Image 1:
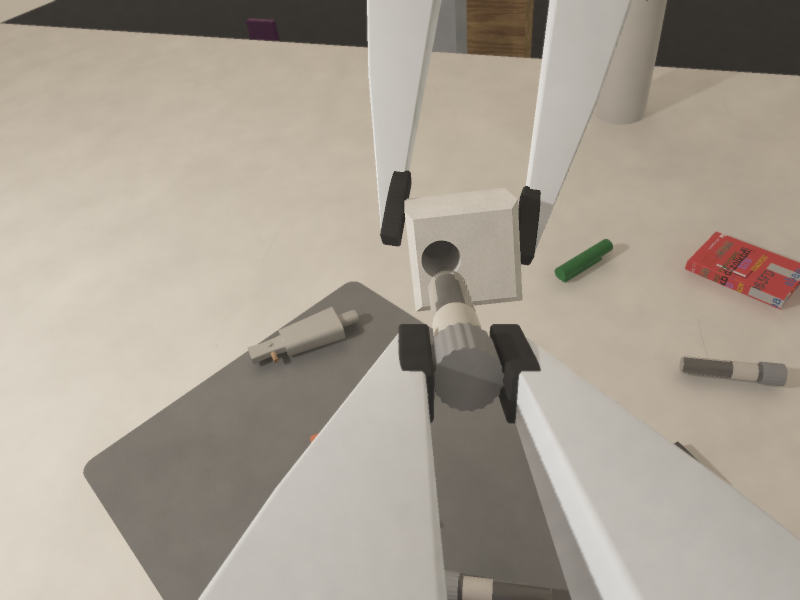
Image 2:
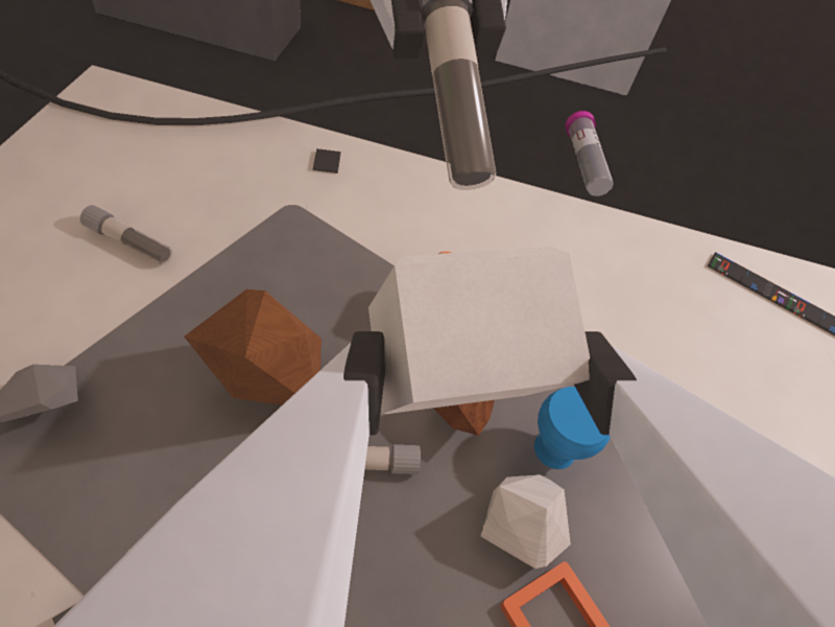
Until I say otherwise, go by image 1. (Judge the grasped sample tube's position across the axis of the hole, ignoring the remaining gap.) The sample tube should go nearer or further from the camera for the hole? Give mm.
Nearer, 2.4 mm.

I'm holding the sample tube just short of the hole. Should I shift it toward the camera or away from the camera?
I should shift it toward the camera.

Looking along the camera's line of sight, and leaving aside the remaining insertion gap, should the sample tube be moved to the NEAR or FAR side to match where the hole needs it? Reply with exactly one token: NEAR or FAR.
NEAR
